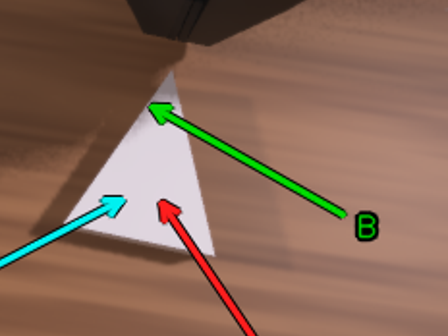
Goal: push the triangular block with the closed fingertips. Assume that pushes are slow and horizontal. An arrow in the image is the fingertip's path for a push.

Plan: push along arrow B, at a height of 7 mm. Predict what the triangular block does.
It slides, and turns counterclockwise by about 40° (seen from above).
